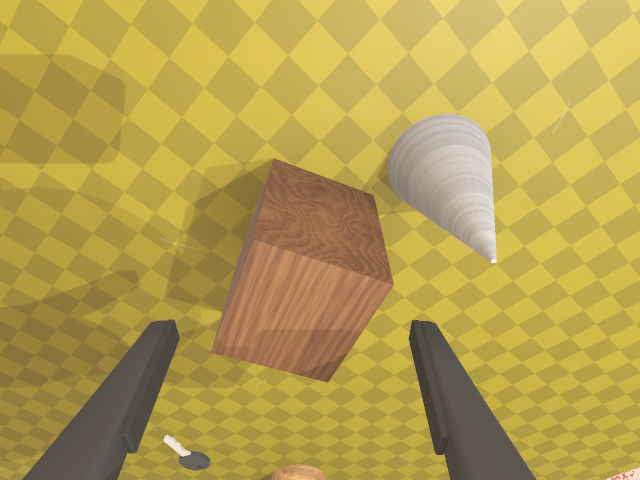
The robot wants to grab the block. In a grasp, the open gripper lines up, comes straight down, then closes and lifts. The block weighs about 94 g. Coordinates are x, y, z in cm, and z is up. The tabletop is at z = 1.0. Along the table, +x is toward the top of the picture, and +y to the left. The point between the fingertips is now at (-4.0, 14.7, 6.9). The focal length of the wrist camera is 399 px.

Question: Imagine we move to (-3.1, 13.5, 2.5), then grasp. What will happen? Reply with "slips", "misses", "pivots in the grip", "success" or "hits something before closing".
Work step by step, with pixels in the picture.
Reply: Open fingertips: (230, 238) and (421, 239)
Their height above the table: 1.5 cm
Way in: clear.
The fingers overlap it by 4.6 cm from their tips.
Width at the pads: 5.3 cm
Once gripped, the pads press on it about 20° from head-on.
Weight: about 94 g
Center of mass: (300, 266), 0.3 cm horizontally from the middle of where it's gripped
The pads can hold that.
Answer: success
